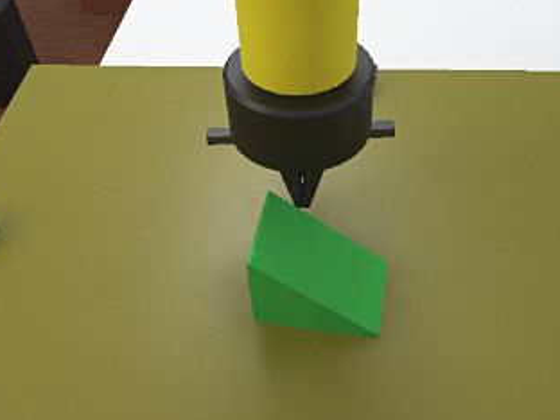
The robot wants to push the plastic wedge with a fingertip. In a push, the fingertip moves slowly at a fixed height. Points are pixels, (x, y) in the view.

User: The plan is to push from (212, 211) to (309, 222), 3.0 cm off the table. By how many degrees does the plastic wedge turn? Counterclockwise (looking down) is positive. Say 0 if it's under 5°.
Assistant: -39

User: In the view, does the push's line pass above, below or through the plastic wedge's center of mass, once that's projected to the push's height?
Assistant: Above it

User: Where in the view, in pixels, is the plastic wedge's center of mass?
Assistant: (304, 271)

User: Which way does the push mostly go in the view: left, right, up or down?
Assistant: right
